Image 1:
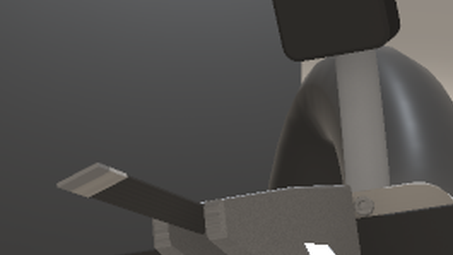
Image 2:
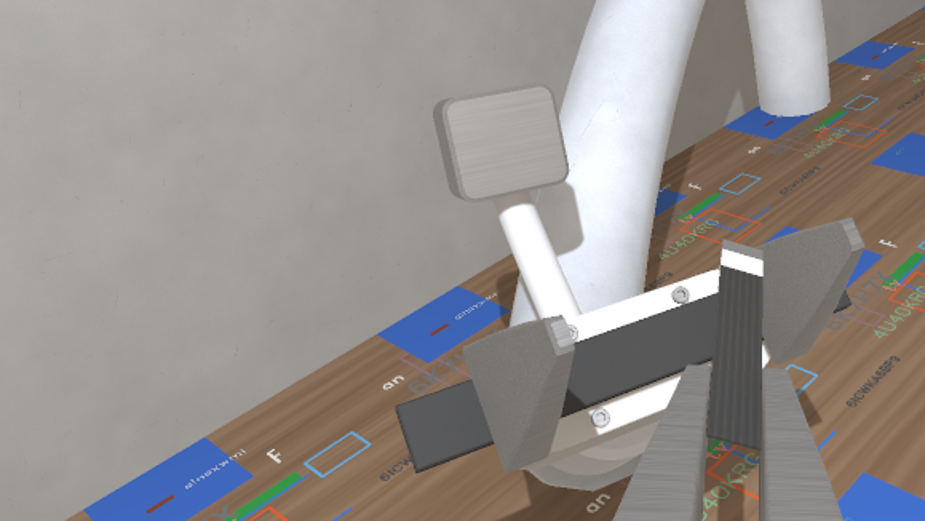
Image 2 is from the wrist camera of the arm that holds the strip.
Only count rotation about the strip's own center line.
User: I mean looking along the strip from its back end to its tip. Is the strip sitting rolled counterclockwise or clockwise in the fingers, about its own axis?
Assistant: clockwise
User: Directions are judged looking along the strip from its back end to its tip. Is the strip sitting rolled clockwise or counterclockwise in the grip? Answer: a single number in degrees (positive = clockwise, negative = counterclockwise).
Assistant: 15
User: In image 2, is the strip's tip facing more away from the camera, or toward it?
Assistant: away
